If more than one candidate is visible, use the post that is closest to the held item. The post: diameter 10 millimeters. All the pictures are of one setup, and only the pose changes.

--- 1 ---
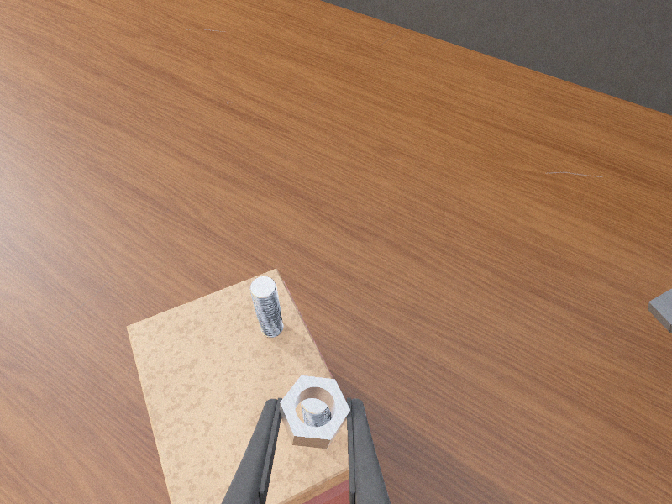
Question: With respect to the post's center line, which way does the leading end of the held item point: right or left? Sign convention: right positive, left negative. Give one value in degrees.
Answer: -7
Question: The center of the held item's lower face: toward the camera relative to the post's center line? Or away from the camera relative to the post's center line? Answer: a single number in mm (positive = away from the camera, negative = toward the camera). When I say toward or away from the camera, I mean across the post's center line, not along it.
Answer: -11

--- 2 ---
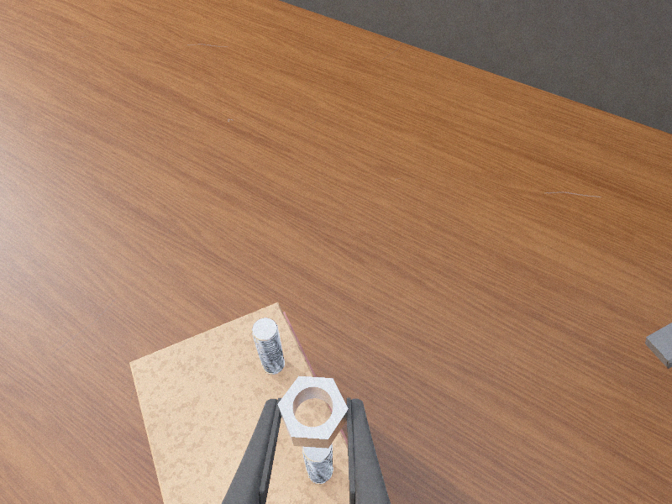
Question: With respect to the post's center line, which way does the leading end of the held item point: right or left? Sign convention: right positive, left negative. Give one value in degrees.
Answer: 0
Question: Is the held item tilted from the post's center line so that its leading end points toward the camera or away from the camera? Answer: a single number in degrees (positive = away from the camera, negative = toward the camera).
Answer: 0
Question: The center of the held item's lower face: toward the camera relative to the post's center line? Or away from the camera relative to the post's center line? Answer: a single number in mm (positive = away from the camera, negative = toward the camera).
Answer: 0

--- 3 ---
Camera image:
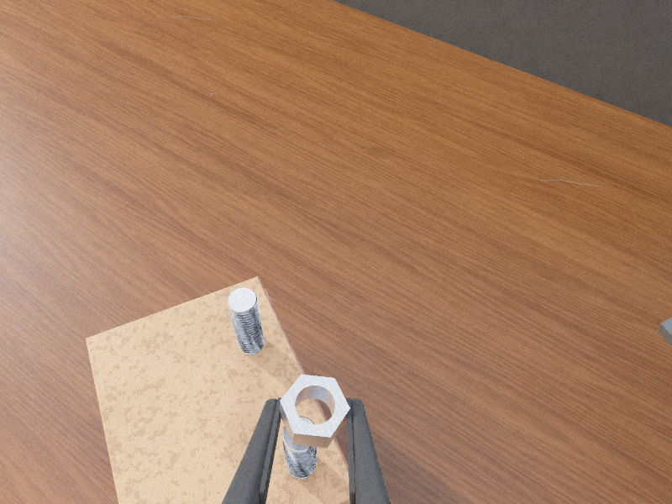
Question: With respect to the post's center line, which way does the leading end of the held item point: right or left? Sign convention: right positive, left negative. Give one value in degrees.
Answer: -4
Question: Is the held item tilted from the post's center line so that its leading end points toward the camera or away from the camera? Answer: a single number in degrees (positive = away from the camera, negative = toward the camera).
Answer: -3
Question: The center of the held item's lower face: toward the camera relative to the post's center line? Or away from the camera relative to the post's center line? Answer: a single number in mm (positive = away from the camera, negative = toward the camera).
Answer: 4

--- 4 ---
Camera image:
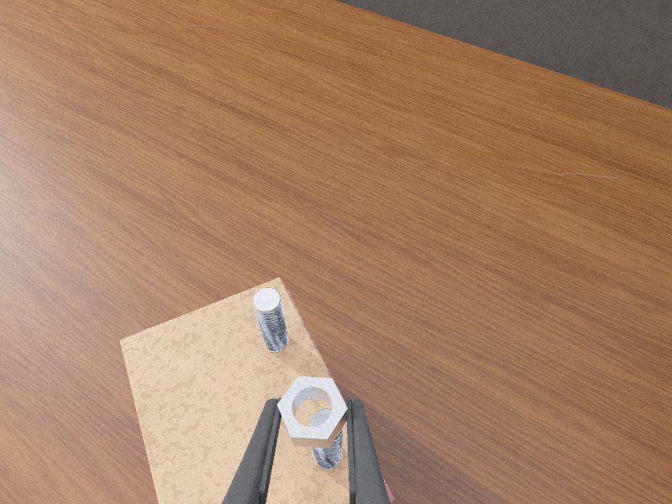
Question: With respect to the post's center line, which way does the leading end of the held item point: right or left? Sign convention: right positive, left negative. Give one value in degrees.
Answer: 2

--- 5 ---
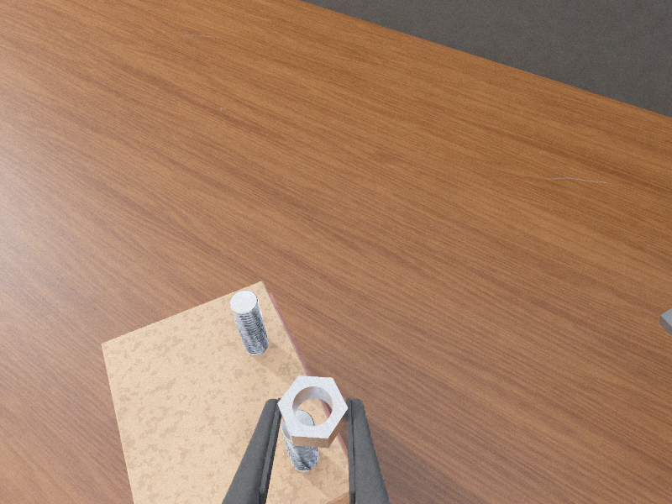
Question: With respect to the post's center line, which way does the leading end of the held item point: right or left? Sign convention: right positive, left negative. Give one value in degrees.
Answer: 0
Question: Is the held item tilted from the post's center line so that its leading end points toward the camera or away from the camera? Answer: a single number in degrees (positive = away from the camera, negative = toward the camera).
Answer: 0
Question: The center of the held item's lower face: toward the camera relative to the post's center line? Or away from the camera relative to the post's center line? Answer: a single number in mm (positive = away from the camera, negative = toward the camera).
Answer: -1

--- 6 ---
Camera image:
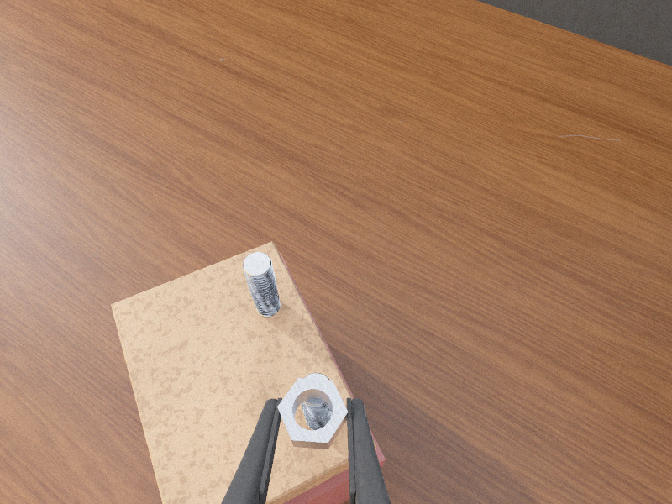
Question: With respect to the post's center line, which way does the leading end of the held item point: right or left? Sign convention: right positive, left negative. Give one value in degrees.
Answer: 0
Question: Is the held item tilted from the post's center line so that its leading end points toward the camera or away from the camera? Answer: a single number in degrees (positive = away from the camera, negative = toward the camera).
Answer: 0
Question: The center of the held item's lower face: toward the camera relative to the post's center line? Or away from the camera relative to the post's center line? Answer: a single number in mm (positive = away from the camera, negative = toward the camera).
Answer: -8

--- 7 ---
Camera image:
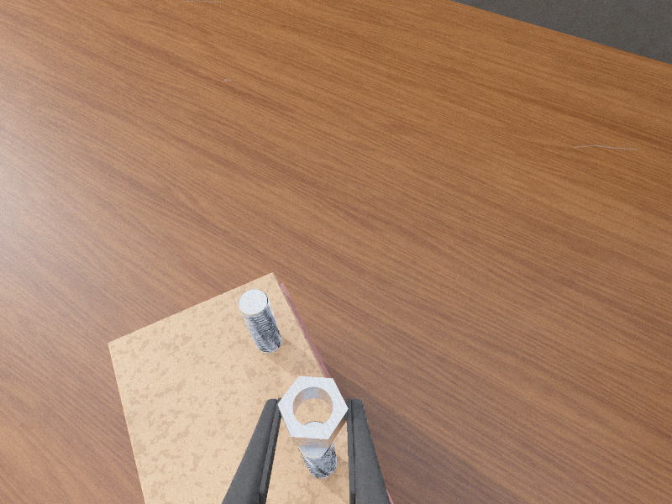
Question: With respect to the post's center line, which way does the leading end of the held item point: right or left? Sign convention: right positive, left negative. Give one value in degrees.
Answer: -2
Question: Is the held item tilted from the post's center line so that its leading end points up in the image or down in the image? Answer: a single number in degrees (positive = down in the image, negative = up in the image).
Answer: 3
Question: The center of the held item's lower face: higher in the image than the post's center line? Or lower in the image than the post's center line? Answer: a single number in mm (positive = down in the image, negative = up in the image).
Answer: -6

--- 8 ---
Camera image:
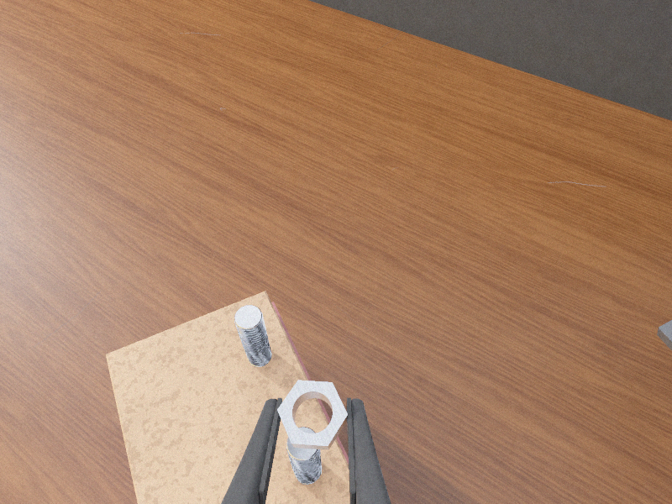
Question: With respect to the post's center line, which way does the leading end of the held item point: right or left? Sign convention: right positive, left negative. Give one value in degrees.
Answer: 2
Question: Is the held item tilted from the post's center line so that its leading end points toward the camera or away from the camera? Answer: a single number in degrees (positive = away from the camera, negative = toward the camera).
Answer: 8
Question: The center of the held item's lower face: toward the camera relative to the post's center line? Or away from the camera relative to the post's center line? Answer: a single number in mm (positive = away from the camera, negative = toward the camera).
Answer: 2
